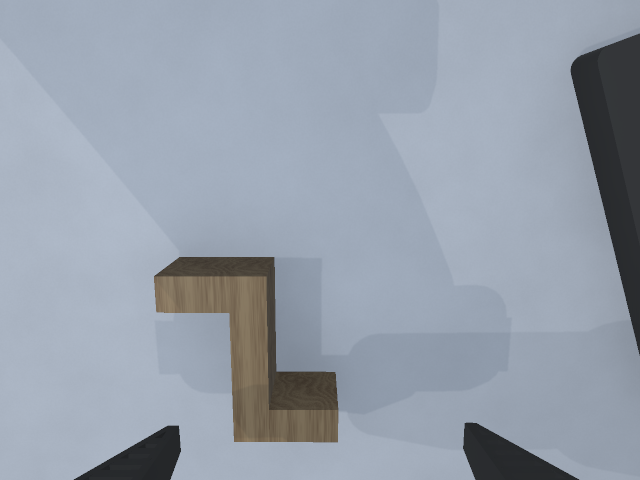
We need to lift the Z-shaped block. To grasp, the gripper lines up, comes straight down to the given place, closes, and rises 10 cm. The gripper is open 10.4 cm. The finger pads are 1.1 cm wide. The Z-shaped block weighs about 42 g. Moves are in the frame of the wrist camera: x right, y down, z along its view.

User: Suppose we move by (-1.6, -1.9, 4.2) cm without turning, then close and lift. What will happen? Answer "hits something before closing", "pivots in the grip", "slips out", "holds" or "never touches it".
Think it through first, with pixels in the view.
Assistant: Open fingertips: (173, 355) and (398, 353)
Their height above the table: 1.6 cm
Way in: clear.
The fingers overlap it by 1.8 cm from their tips.
Width at the pads: 1.5 cm
Once gripped, the pads press on it head-on.
Weight: about 42 g
Center of mass: (255, 345), 0.5 cm horizontally from the middle of where it's gripped
The pads can hold that.
Answer: holds
